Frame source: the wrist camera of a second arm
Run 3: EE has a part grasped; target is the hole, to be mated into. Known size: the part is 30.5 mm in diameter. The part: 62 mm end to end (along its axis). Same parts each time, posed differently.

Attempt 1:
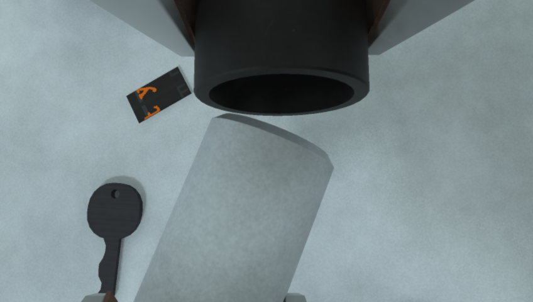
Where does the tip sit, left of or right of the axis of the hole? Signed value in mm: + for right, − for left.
-1.4

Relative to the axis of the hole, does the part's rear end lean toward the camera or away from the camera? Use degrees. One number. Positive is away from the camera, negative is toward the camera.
-1

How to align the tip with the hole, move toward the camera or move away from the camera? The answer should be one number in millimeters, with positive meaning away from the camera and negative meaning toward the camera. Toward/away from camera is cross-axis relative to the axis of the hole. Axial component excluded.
-6.0

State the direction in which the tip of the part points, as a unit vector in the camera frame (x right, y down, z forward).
[0.37, -0.92, 0.12]

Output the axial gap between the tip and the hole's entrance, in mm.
8.0 mm

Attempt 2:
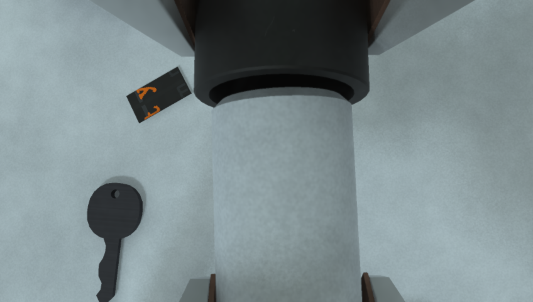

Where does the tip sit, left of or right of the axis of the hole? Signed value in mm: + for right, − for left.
-0.1

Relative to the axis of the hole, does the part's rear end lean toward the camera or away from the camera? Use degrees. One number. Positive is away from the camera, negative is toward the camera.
+3

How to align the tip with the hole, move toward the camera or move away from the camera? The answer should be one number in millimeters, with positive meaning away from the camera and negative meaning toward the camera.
0.0

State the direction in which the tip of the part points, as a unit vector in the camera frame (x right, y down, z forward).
[-0.04, -1.00, 0.07]

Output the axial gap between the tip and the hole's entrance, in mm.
1.0 mm

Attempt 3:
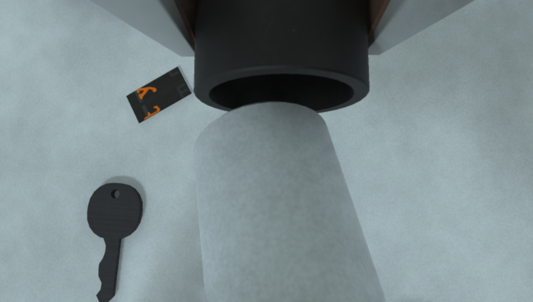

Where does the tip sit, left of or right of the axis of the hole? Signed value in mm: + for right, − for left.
-4.7

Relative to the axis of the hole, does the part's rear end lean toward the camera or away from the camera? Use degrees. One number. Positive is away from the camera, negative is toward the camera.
-26

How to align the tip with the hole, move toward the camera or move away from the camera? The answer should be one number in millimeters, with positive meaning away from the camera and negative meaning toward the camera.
-3.8

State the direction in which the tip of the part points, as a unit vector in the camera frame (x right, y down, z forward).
[-0.18, -0.82, 0.54]

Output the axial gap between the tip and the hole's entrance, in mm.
8.9 mm

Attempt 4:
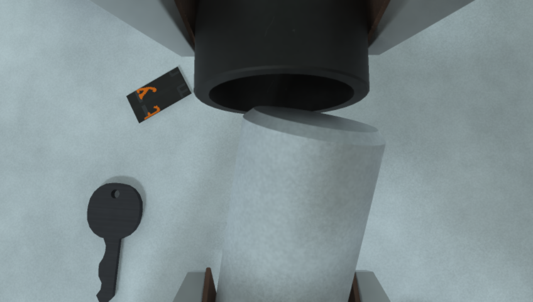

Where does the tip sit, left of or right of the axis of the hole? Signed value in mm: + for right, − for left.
+7.3

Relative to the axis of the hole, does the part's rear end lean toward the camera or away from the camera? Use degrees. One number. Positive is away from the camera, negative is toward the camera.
+19

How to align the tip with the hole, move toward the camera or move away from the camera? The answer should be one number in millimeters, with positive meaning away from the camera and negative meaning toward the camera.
+1.7

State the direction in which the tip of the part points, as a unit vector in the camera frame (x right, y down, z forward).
[0.16, -0.96, -0.22]

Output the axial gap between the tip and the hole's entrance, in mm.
5.1 mm

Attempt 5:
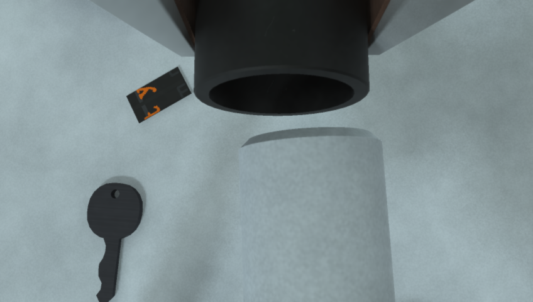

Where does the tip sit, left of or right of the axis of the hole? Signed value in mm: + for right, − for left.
+5.9

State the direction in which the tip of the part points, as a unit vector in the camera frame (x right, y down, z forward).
[-0.04, -0.99, 0.12]

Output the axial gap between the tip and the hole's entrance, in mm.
9.2 mm

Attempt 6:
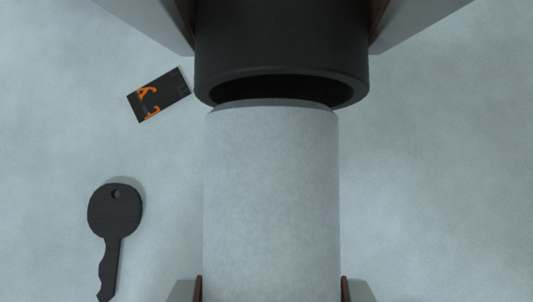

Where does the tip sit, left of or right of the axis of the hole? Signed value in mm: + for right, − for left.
-2.2

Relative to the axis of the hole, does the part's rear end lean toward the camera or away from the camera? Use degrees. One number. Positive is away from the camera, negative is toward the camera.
+3

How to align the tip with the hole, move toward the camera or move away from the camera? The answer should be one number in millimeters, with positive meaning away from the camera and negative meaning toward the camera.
-4.3

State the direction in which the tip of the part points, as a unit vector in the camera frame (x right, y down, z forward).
[0.00, -1.00, 0.08]

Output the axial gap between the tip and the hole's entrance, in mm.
1.9 mm

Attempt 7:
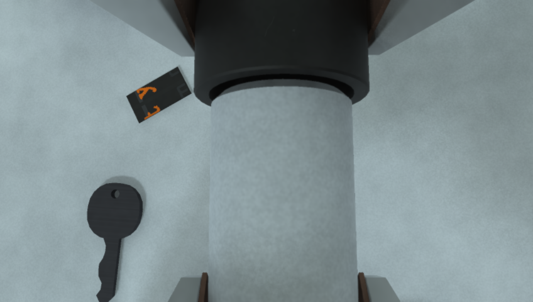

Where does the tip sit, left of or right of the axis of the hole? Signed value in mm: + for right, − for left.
0.0

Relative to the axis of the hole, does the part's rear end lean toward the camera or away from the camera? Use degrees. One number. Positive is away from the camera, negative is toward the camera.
0

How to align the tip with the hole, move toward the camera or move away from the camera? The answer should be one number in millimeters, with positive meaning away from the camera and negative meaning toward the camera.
0.0

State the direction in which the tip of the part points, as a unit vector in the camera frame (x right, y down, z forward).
[0.00, -0.99, 0.12]

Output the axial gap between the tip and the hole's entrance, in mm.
0.2 mm
